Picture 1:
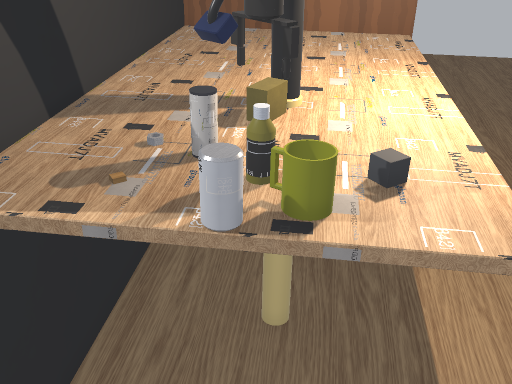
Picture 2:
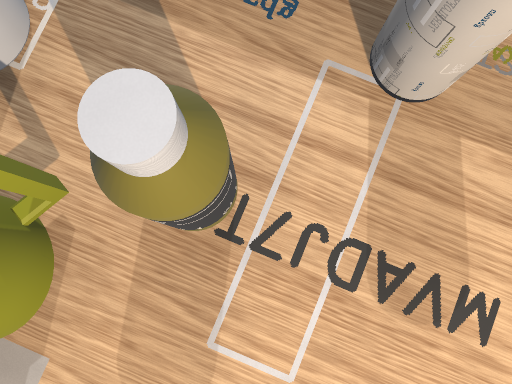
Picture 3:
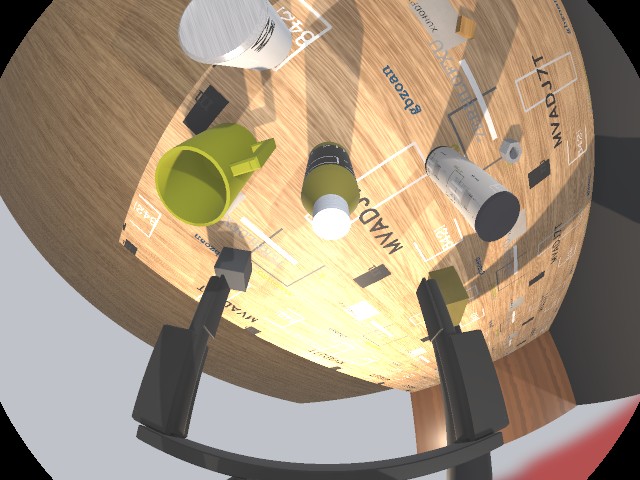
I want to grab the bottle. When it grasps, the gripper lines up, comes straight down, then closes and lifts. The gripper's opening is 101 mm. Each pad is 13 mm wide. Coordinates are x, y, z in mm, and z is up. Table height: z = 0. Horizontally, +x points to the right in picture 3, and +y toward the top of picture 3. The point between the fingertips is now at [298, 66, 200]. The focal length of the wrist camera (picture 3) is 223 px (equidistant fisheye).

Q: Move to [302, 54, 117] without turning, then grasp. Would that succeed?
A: Yes.
